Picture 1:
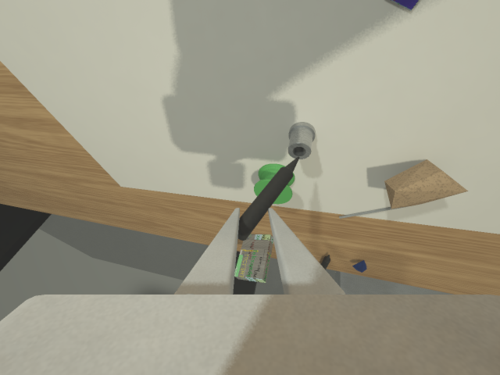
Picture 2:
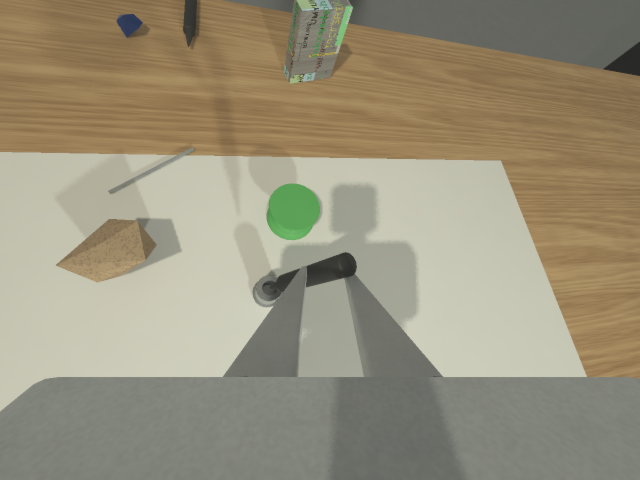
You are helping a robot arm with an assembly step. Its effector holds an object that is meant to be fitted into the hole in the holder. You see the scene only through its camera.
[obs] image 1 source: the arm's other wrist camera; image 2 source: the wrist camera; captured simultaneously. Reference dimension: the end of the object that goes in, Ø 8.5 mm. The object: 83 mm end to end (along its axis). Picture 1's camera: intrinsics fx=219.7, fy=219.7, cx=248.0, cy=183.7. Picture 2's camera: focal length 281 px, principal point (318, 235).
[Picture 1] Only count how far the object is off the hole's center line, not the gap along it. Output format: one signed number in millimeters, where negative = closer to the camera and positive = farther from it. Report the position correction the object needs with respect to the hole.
1.1
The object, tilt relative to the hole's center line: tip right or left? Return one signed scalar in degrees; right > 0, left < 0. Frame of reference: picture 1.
21
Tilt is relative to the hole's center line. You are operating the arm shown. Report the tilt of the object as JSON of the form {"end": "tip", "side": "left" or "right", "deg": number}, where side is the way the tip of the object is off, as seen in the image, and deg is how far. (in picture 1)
{"end": "tip", "side": "right", "deg": 21}
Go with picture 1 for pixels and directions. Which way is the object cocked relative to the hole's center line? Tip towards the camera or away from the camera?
Away
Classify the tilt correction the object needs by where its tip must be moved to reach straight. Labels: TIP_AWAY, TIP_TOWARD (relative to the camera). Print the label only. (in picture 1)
TIP_TOWARD
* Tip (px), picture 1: (298, 157)
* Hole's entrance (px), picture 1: (299, 151)
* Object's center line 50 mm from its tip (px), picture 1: (265, 199)
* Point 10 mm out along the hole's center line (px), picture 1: (298, 160)
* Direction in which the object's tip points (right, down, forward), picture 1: [0.58, -0.65, 0.49]
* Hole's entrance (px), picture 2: (269, 287)
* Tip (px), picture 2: (270, 287)
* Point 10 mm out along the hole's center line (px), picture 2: (270, 285)
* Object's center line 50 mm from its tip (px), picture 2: (310, 275)
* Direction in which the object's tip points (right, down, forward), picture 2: [-0.58, 0.28, 0.77]
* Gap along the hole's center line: 8.0 mm
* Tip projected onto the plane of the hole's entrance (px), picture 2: (269, 289)
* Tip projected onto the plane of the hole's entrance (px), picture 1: (299, 150)
